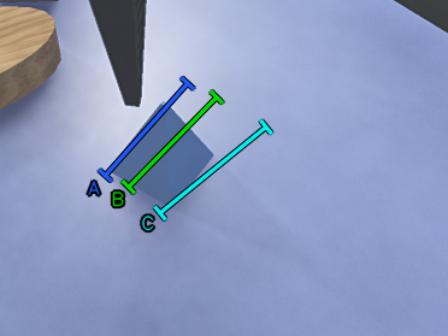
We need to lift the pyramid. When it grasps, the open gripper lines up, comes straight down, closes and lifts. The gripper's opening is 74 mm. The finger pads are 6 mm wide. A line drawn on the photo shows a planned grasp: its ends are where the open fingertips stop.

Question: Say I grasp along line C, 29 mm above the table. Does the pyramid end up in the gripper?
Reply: No.
